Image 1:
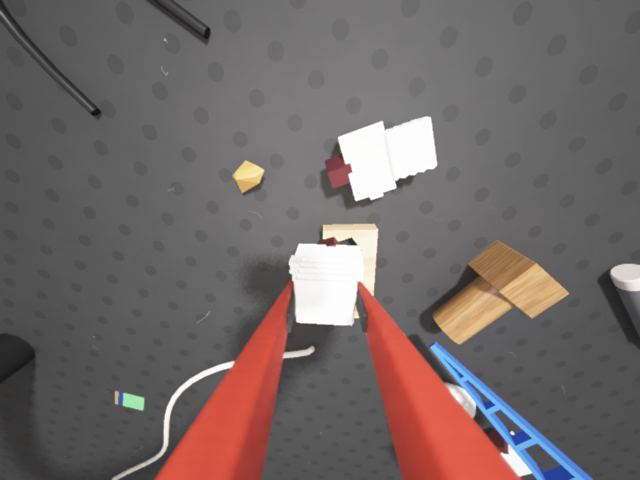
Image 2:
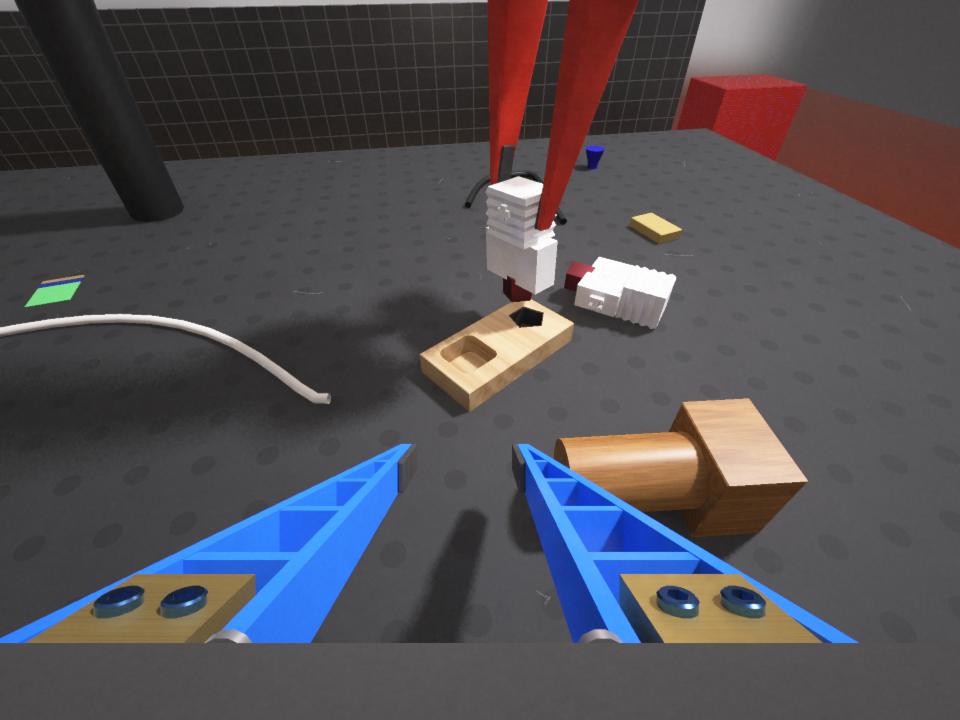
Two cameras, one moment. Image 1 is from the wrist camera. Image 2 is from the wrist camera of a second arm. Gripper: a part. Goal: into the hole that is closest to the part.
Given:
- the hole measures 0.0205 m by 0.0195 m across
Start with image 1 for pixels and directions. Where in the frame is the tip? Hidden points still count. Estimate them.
(329, 247)

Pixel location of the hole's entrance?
(347, 250)

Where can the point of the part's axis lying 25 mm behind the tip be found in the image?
(328, 264)

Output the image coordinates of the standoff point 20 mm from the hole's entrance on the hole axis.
(349, 262)

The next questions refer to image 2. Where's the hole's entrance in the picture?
(527, 317)

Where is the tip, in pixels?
(518, 294)

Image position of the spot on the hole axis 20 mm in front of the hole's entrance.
(529, 289)

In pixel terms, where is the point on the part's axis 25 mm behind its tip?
(519, 257)

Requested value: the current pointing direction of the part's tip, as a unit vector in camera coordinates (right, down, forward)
[0.04, 0.76, 0.65]

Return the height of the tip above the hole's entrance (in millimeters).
7

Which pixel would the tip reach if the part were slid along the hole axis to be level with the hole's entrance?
(518, 304)

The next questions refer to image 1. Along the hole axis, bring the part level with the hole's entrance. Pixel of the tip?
(329, 243)

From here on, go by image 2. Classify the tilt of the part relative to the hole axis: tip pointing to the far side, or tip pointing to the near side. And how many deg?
2° to the near side

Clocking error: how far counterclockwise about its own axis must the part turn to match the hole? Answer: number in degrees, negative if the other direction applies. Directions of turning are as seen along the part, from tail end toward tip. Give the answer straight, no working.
2

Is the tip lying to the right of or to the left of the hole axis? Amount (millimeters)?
6 mm left

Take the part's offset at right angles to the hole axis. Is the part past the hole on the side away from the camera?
Yes

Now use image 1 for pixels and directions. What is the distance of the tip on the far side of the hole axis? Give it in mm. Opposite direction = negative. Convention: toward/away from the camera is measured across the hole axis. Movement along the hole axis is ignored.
-7
